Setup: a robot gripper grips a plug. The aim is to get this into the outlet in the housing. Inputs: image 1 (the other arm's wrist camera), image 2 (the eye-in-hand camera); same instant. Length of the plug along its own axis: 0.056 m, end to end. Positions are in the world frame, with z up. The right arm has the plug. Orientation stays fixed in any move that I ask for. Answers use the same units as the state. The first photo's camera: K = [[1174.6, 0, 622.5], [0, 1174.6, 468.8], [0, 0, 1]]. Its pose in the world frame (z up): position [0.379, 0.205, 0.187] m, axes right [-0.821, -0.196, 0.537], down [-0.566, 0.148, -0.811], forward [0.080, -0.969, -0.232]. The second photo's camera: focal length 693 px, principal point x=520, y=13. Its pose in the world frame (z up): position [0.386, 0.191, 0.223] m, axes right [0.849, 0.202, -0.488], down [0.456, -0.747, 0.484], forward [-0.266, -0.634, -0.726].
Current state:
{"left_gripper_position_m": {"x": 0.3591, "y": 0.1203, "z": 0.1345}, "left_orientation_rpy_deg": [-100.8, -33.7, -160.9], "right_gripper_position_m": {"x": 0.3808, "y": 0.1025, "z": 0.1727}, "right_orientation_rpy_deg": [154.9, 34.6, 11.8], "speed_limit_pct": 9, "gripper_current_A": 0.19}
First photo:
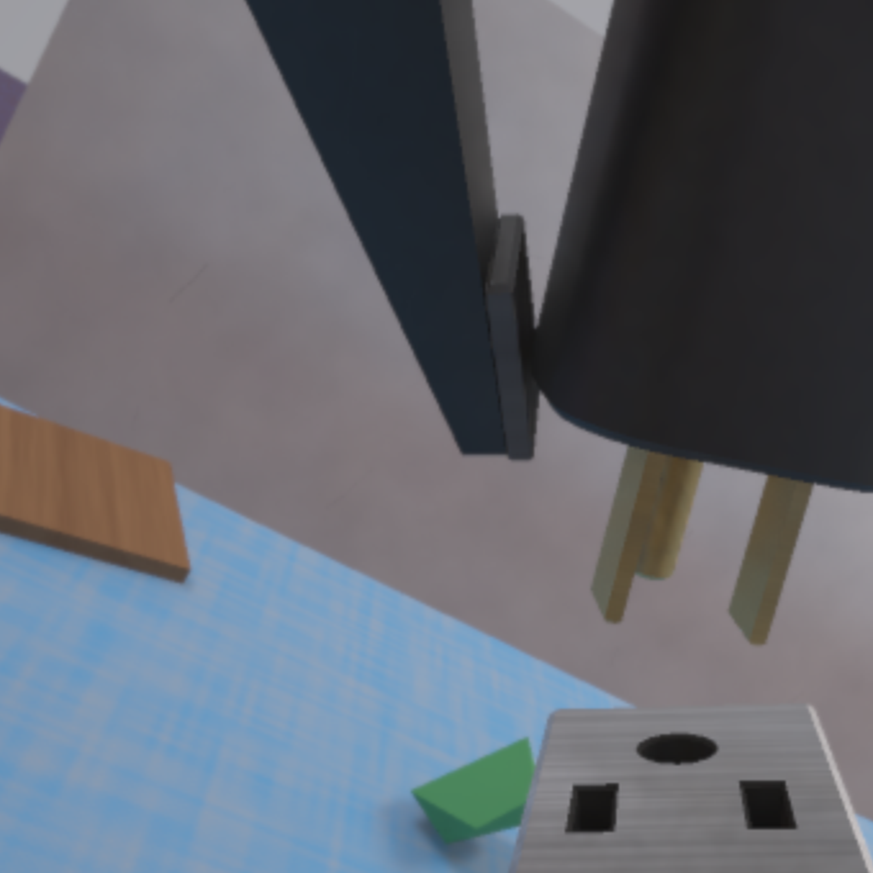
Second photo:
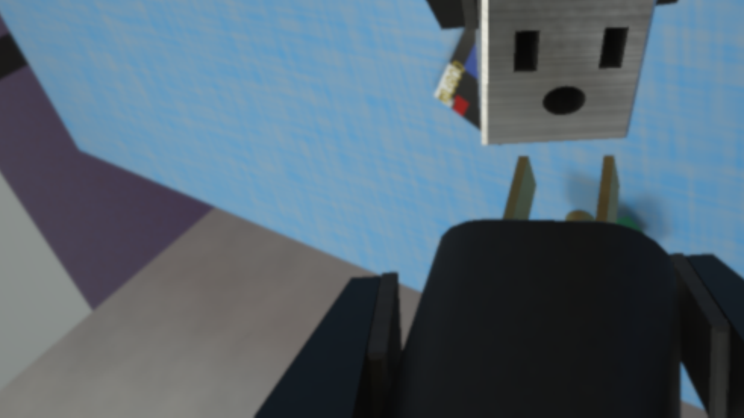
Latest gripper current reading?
0.19 A
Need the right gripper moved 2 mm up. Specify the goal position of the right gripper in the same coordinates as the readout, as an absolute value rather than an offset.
{"x": 0.3808, "y": 0.1025, "z": 0.1747}
